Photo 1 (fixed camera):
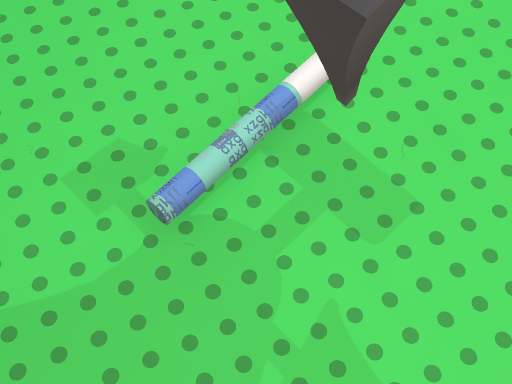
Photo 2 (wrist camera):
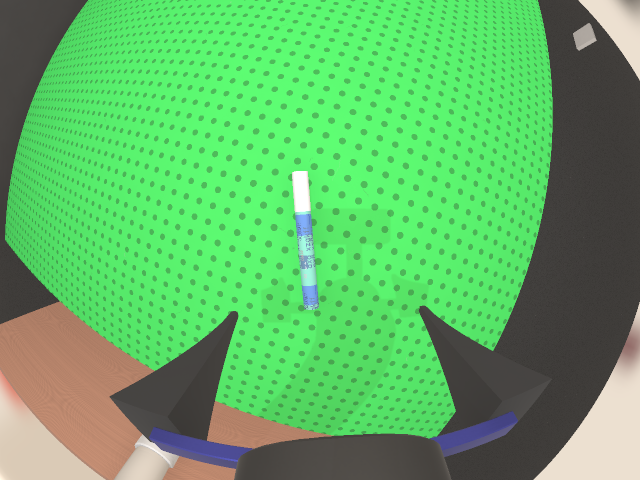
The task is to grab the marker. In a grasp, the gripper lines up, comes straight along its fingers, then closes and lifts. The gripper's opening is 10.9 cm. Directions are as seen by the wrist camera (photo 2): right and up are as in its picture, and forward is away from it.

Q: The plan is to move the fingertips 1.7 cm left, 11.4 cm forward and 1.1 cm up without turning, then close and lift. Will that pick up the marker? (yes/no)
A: yes

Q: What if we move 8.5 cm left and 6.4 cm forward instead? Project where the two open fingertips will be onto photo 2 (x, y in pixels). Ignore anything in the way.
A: (176, 287) and (290, 289)

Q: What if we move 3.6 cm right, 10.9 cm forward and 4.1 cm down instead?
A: (307, 322) and (409, 316)

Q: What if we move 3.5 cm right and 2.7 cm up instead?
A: (295, 269) and (469, 262)

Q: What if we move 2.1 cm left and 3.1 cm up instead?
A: (204, 261) and (388, 257)
